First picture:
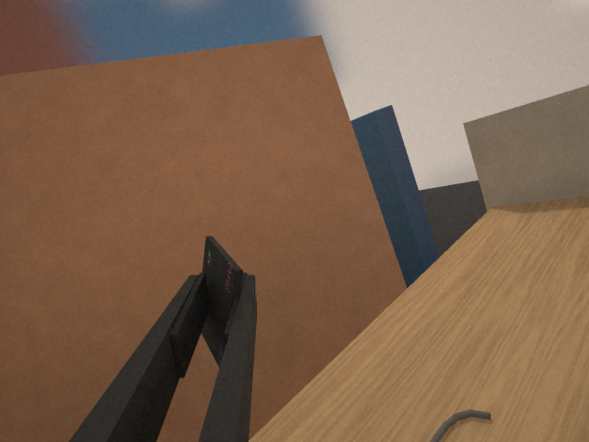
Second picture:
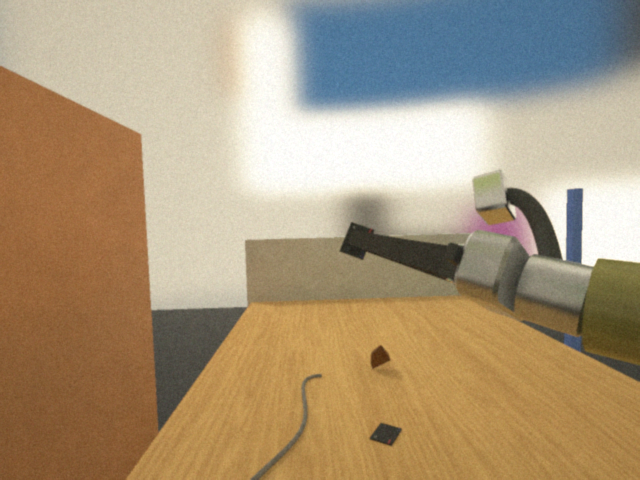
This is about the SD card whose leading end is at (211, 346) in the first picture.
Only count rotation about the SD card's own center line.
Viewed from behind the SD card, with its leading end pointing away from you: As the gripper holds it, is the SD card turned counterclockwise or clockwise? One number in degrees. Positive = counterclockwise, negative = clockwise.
32
